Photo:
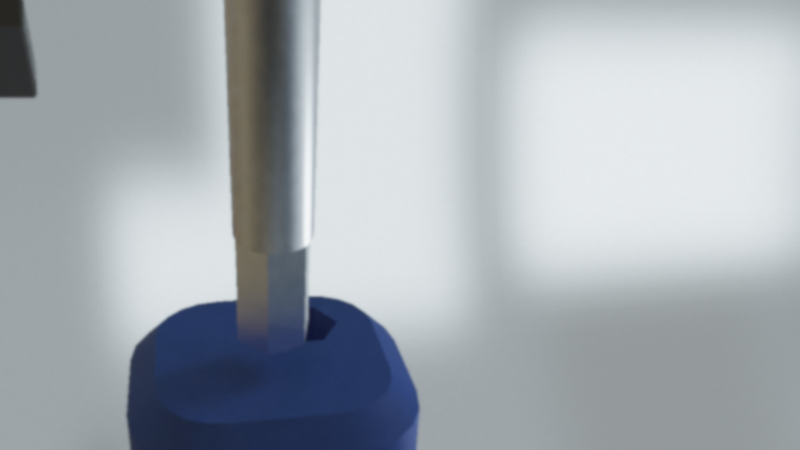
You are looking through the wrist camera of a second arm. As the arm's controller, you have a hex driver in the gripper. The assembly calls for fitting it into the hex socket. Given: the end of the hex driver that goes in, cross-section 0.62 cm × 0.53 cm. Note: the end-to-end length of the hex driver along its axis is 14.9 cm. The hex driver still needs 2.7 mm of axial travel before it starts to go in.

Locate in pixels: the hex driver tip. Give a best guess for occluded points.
(273, 333)
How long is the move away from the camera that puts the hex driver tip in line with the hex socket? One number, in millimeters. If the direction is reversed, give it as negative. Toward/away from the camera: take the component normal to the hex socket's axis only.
6.0
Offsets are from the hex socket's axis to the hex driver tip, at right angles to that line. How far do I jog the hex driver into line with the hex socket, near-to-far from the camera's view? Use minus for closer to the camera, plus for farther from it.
+6.0 mm
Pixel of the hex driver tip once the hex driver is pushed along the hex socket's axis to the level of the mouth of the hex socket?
(273, 361)
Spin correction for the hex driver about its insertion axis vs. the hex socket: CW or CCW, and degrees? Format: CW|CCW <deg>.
CW 16
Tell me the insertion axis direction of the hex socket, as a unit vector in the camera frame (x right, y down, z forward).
[-0.03, 0.89, 0.46]
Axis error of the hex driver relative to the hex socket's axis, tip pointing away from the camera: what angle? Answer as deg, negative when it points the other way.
9
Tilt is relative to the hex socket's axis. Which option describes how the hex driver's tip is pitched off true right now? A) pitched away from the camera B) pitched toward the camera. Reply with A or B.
A
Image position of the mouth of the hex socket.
(300, 324)
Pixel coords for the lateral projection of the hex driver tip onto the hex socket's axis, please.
(300, 298)
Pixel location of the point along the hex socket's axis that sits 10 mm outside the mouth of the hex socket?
(300, 222)
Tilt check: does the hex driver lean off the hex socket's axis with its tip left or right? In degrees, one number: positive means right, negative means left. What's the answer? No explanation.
-1
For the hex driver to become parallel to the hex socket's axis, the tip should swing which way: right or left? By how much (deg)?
1° right
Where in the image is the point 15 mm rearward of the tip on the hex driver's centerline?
(273, 172)
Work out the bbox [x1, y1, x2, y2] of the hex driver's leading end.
[238, 311, 307, 357]
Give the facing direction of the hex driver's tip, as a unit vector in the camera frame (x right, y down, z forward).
[-0.05, 0.80, 0.59]
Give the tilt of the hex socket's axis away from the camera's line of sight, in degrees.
59
